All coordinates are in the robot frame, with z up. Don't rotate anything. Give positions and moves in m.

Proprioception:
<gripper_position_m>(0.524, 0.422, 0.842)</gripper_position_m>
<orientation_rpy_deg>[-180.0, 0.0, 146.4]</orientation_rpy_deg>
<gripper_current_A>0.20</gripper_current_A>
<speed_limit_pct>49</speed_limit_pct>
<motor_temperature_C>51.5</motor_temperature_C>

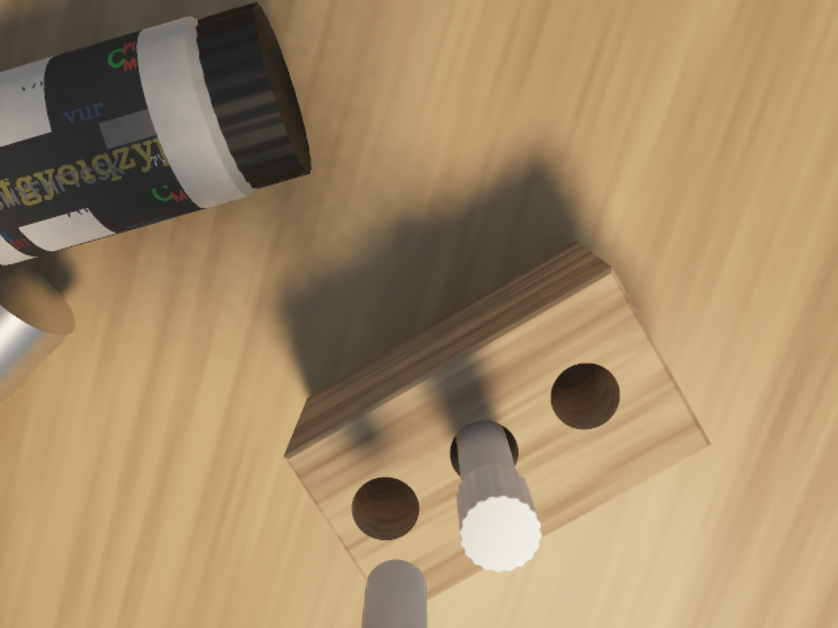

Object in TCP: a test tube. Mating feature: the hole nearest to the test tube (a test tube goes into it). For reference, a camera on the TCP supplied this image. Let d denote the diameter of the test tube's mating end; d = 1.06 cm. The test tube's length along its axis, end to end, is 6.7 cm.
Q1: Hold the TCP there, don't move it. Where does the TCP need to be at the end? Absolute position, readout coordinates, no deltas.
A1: (0.524, 0.422, 0.842)
